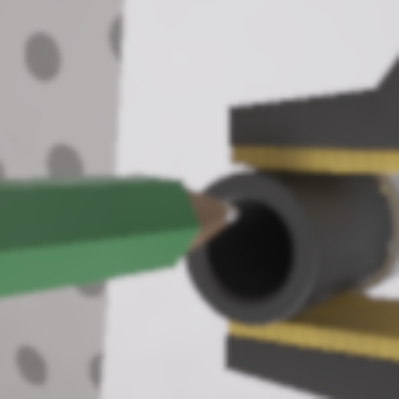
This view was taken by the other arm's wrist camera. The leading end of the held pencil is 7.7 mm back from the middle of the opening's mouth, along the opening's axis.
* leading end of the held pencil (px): [232, 212]
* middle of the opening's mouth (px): [245, 250]
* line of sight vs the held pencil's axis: 31.5°
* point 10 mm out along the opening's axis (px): [200, 262]
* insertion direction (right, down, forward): [0.69, -0.01, 0.72]
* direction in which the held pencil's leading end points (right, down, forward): [0.70, 0.03, 0.71]
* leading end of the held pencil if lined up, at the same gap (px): [211, 259]
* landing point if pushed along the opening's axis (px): [265, 204]
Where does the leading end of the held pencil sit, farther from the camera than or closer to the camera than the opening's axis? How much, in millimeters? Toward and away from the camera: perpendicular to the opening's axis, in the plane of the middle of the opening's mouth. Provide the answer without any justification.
4.1 mm closer
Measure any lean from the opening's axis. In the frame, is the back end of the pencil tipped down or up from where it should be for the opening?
up
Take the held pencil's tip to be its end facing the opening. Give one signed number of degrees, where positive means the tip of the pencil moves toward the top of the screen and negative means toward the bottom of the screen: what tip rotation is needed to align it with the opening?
2.8
